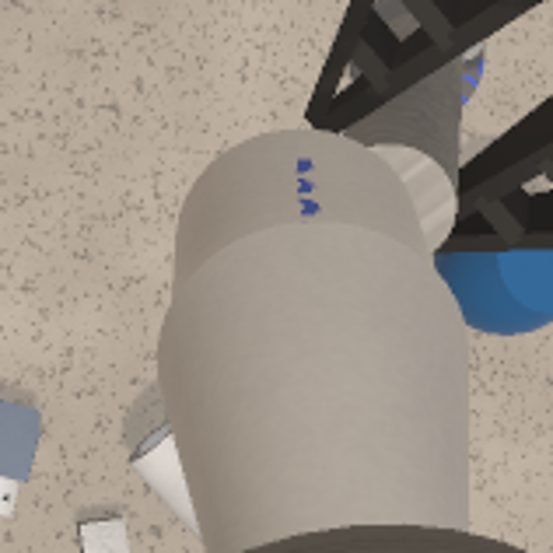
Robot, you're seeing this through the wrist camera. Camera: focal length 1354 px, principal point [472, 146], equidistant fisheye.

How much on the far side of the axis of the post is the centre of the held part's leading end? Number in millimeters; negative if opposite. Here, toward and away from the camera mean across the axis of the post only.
-2.8

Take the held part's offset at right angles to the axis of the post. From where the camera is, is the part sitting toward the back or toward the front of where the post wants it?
front

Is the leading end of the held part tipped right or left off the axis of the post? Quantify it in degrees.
10° left

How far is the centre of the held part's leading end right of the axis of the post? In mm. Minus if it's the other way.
-7.8

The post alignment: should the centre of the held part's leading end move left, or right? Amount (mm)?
7.8 mm right
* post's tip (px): [391, 205]
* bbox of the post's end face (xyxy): [326, 144, 456, 264]
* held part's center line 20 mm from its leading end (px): [312, 355]
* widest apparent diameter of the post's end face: 131 px
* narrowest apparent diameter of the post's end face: 119 px
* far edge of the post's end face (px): [376, 263]
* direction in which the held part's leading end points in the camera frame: [-0.17, -0.36, 0.92]

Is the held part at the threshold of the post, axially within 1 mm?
no
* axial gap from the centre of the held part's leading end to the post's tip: 19.2 mm
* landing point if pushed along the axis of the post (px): [322, 163]
